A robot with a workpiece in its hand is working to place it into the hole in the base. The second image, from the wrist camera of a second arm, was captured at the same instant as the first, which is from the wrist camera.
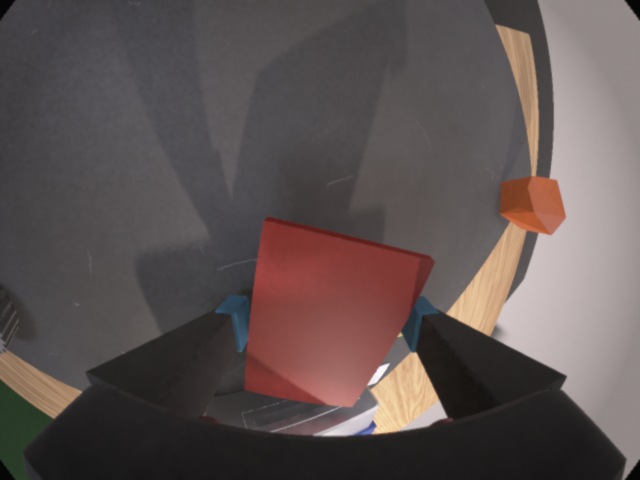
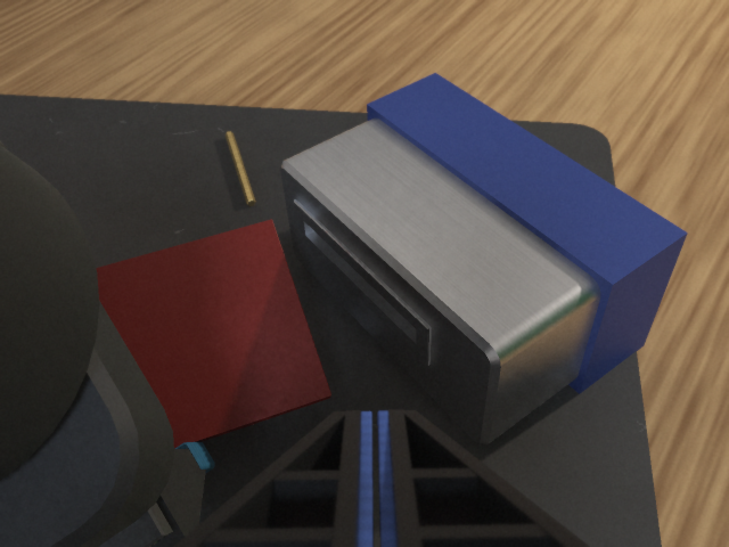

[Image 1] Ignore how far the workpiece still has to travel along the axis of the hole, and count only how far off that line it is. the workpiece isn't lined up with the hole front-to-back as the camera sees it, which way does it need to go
back, away from the camera

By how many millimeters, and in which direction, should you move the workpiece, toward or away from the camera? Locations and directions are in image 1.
1.9 mm away from the camera

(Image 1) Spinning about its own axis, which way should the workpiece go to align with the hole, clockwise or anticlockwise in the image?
It should go anticlockwise.

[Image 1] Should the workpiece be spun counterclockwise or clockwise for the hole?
Counterclockwise

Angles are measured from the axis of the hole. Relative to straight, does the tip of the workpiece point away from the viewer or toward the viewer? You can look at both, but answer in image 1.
toward

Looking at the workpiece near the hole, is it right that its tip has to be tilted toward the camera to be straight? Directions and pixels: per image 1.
No

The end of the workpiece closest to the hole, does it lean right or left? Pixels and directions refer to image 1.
It leans left.

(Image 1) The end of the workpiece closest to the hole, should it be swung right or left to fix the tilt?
It should be swung right.

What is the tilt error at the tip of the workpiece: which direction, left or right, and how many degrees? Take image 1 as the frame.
Left, 16°
